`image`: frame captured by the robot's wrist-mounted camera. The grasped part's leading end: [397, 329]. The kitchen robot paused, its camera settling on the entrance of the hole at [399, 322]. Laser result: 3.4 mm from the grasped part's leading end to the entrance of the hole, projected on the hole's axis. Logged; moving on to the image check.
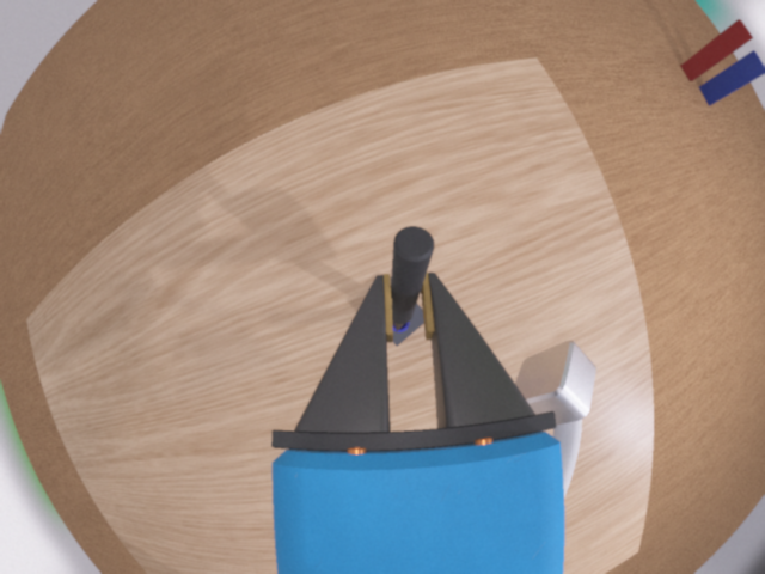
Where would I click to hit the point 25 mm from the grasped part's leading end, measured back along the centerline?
[399, 317]
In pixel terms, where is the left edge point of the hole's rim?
[392, 322]
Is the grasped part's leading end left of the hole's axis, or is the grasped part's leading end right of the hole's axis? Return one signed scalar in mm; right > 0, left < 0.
-1
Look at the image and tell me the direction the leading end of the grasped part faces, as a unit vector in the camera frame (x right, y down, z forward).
[0.00, 0.38, 0.93]
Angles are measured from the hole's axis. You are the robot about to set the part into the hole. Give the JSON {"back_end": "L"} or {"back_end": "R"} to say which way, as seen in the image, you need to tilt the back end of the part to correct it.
{"back_end": "L"}
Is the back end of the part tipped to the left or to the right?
right
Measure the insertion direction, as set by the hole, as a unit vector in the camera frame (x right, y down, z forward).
[0.05, -0.01, 1.00]
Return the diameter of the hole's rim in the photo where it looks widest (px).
15
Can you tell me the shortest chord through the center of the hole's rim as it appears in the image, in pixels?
15
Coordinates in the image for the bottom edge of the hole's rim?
[399, 330]
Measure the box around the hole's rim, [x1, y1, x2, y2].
[392, 315, 406, 330]
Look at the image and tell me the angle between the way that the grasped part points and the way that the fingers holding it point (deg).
84.2
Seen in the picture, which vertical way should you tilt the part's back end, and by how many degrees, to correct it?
Down, 22.7°
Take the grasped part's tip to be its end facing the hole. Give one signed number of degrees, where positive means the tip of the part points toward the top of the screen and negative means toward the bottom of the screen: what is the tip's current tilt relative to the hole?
-22.7
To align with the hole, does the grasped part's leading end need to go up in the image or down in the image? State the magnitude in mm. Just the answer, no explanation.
4 mm up
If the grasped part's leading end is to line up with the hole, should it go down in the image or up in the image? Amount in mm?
4 mm up
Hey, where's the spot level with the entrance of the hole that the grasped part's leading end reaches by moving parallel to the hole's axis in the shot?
[397, 328]
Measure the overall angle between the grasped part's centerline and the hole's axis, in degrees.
22.8
